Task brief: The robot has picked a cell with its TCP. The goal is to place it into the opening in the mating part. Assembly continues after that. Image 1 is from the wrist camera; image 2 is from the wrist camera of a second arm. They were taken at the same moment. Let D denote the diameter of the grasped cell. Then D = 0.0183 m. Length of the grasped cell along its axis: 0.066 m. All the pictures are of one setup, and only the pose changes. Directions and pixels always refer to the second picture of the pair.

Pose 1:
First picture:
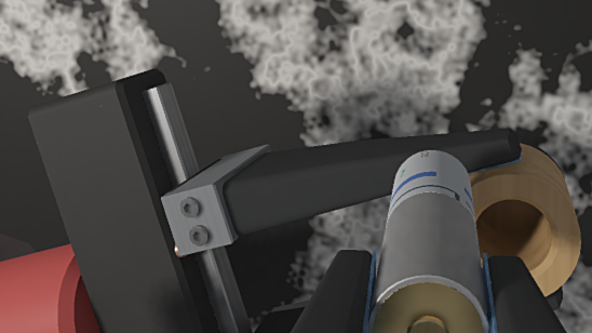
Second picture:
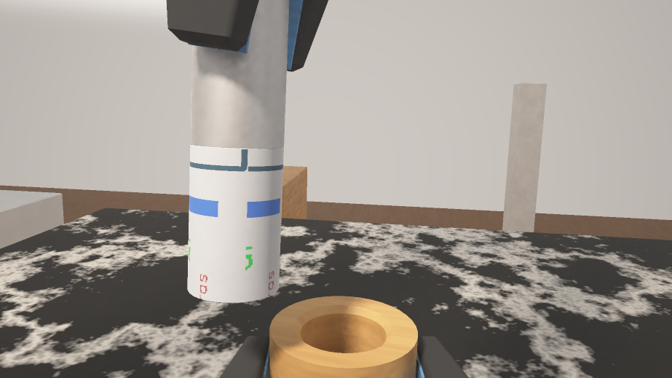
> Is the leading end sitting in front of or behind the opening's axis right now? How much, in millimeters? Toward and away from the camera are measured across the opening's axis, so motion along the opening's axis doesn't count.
in front, 11.5 mm

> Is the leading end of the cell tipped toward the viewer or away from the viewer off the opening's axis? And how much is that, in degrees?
toward, 4°

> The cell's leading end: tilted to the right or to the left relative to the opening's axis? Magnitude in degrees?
left, 2°
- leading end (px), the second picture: [233, 288]

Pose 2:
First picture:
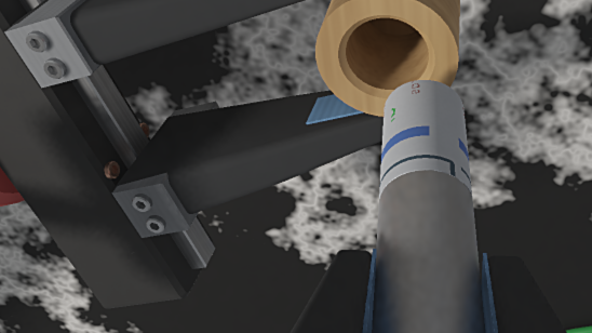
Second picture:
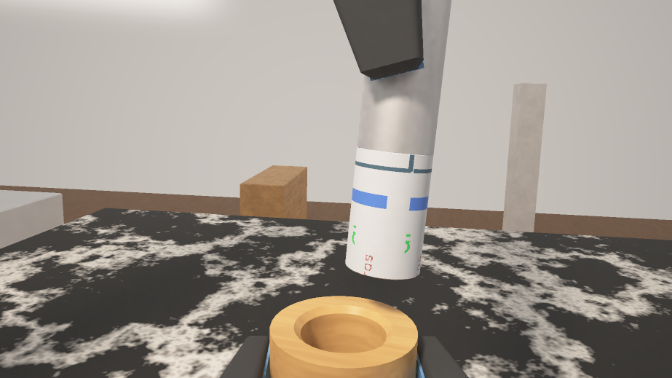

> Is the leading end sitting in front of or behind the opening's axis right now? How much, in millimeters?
behind, 7.8 mm

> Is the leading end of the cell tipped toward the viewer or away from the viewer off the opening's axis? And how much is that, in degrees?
toward, 3°

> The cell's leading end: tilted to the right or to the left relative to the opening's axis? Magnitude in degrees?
left, 4°
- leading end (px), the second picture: [382, 268]

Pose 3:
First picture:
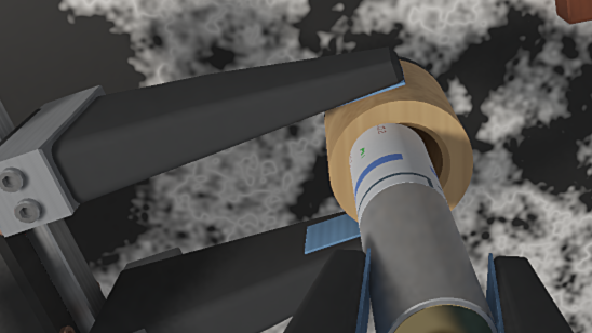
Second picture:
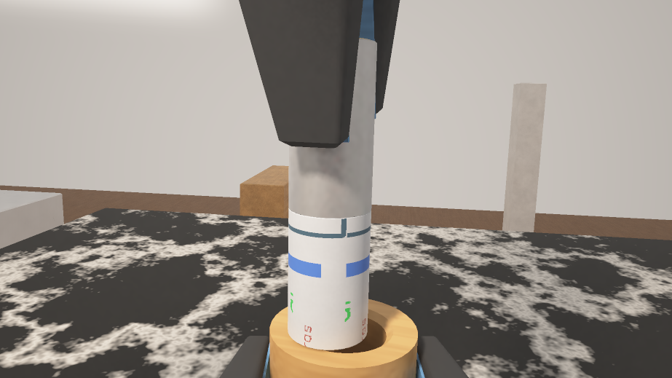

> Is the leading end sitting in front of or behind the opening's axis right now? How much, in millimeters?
in front, 2.5 mm

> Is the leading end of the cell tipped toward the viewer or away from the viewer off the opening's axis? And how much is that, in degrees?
0°

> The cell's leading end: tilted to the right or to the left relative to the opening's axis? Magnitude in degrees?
0°
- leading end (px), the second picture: [327, 330]
